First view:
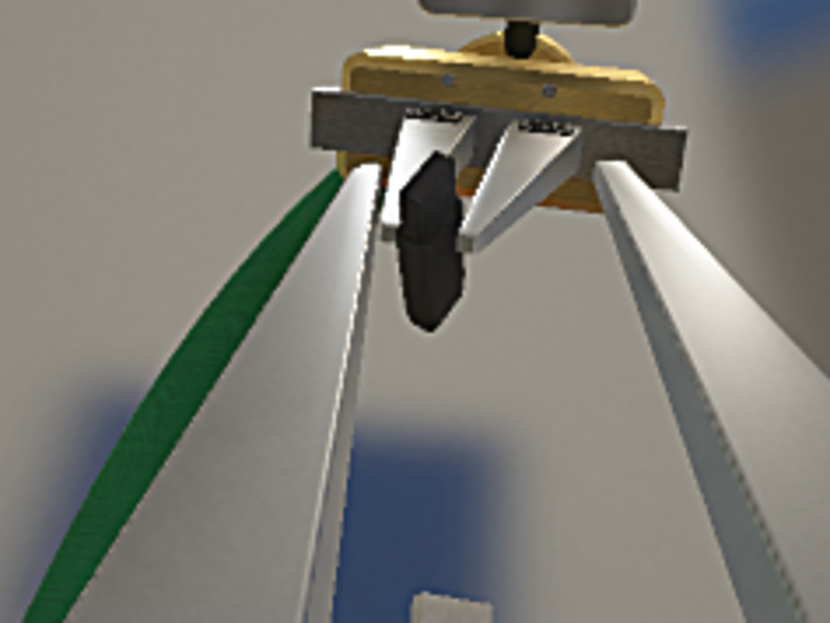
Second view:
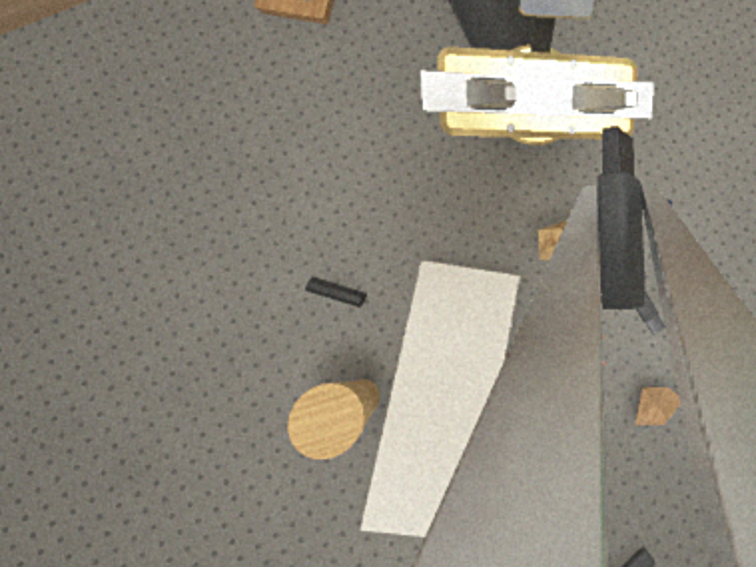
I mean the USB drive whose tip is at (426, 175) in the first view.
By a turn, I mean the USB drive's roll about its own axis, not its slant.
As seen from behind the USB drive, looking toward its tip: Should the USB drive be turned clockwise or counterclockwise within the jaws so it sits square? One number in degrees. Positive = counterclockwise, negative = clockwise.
-23
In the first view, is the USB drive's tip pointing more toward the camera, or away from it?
toward
